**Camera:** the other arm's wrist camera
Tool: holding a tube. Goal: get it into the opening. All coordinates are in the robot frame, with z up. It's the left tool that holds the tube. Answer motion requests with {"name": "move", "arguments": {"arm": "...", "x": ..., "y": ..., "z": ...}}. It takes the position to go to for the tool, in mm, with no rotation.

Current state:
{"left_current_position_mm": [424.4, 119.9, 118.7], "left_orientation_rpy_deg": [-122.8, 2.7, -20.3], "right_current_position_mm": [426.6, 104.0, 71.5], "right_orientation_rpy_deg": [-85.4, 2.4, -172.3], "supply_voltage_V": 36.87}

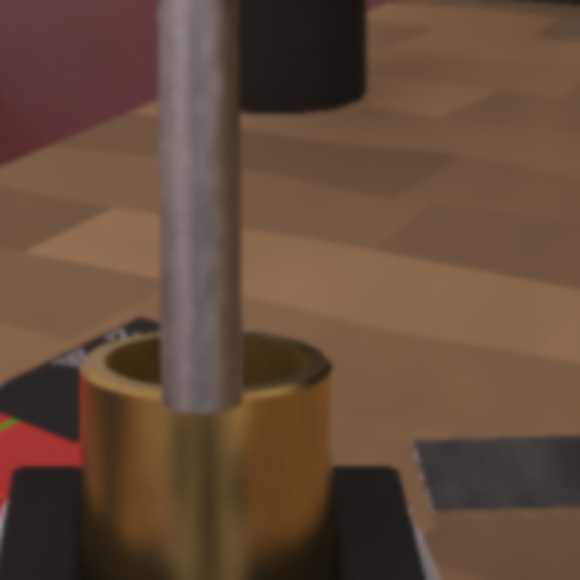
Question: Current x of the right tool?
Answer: 426.6

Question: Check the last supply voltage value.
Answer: 36.87 V

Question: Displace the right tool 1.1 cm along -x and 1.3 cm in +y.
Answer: {"name": "move", "arguments": {"arm": "right", "x": 415.6, "y": 117.0, "z": 71.5}}
